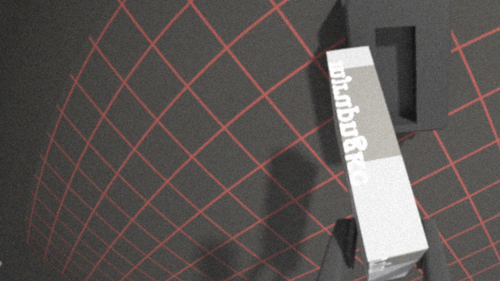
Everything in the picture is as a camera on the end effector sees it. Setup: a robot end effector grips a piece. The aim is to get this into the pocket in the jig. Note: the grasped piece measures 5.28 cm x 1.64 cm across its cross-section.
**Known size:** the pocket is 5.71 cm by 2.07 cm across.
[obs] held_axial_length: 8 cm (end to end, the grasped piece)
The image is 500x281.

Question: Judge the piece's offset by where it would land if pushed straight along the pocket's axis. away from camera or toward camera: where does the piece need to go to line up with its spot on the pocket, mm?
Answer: away from camera, 7.3 mm

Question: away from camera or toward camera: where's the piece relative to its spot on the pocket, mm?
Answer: toward camera, 7.3 mm

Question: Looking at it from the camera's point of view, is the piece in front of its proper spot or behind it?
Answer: front

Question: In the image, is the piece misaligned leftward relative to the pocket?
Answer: Yes

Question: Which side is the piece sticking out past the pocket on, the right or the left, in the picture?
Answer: left

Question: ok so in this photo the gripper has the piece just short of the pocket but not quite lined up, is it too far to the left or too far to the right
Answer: too far to the left

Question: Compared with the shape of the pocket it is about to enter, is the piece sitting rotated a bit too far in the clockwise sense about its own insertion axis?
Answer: Yes

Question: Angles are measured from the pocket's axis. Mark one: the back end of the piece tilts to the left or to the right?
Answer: right

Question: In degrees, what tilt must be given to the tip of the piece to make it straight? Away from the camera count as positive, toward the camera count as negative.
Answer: +28°

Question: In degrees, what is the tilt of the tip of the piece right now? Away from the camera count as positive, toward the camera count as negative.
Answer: -28°
